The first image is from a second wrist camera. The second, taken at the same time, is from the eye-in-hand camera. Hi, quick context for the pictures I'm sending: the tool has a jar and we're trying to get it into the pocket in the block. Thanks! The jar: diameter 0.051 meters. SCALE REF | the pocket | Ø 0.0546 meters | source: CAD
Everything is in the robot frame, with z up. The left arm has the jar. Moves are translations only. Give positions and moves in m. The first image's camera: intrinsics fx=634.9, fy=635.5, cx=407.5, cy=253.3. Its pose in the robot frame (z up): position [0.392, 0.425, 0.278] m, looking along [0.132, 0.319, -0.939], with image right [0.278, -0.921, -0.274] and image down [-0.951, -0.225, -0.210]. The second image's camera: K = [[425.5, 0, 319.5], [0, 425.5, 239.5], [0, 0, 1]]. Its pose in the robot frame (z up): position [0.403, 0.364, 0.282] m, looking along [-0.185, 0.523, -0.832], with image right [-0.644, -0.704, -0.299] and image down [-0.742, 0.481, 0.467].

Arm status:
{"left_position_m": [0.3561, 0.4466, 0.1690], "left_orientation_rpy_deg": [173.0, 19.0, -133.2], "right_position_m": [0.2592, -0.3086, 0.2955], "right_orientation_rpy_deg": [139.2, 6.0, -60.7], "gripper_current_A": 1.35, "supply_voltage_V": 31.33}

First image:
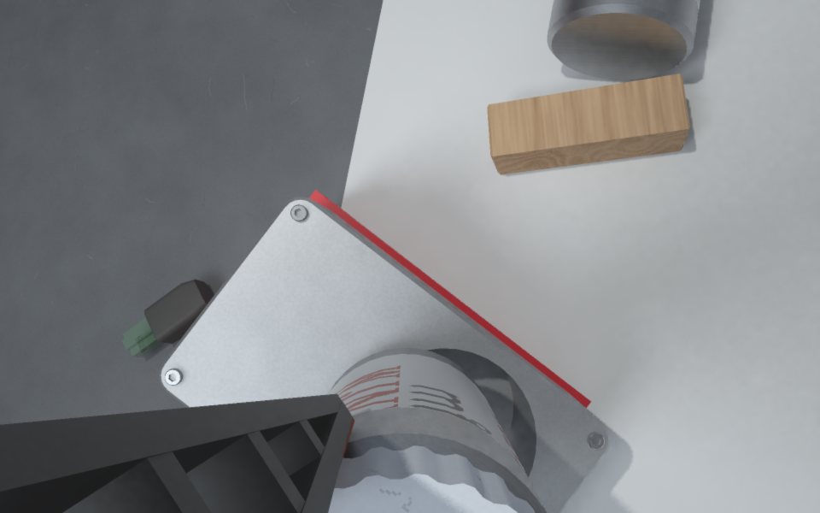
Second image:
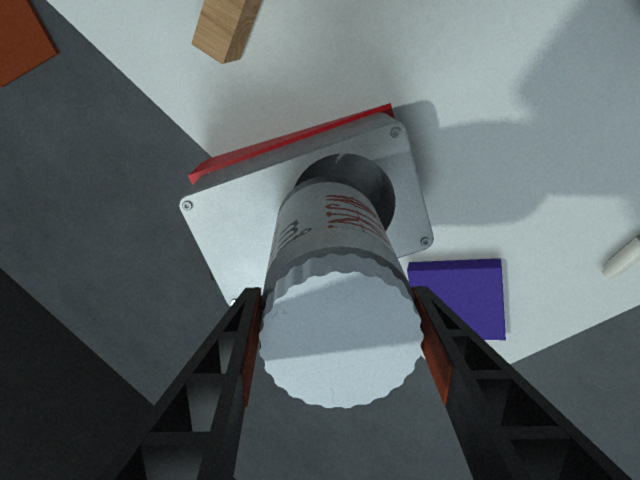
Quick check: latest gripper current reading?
1.35 A

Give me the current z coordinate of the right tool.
0.2955

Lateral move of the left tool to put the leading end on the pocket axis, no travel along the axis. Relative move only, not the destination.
[0.0005, -0.0114, -0.0038]
